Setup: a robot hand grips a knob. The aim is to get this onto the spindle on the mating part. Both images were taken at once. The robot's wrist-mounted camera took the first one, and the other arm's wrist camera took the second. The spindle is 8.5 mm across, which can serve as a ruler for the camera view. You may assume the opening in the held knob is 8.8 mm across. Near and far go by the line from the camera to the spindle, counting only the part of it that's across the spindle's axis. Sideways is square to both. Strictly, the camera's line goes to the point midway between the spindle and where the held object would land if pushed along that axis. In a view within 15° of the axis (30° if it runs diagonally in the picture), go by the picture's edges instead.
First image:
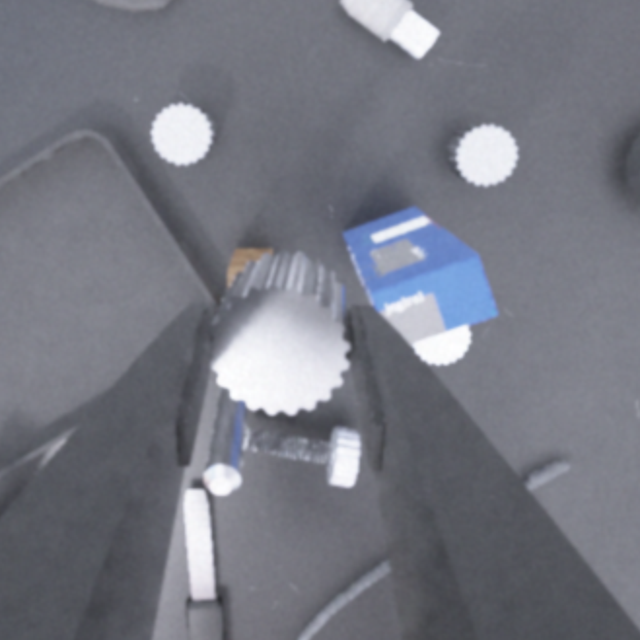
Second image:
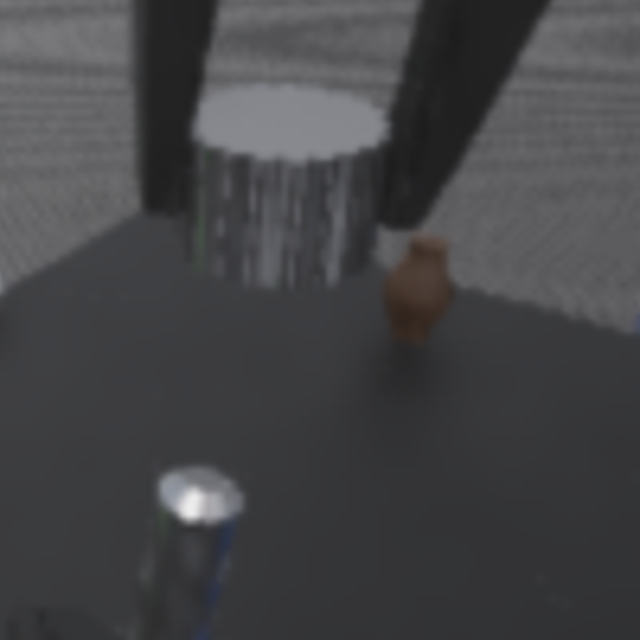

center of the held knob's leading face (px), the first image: (286,308)
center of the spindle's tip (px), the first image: (221,486)
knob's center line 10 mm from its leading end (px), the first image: (281,331)
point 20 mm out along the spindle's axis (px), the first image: (209,567)
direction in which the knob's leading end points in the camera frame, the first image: [0.11, -0.25, 0.96]
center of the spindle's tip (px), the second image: (202,480)
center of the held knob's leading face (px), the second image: (272,245)
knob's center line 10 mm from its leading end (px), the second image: (279,174)
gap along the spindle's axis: 2 mm
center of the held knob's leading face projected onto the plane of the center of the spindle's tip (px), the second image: (269,258)
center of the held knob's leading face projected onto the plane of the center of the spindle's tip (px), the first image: (286,303)
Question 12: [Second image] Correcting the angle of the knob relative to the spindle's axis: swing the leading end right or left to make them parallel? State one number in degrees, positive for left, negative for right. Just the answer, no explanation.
6
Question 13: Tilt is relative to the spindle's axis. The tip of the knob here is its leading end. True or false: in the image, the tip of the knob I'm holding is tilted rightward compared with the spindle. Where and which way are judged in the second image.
True
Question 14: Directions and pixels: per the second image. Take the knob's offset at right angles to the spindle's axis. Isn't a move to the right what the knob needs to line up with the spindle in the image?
No
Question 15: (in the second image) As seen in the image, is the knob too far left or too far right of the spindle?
Too far right
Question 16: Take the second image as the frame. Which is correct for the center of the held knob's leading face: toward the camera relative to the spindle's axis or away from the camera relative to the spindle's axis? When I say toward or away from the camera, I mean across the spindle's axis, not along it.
away
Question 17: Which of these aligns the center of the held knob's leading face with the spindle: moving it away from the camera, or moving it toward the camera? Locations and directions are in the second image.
toward
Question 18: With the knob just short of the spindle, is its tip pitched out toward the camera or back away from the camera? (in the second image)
Out toward the camera
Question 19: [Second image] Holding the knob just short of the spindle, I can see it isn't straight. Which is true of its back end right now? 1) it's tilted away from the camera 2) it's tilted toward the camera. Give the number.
1
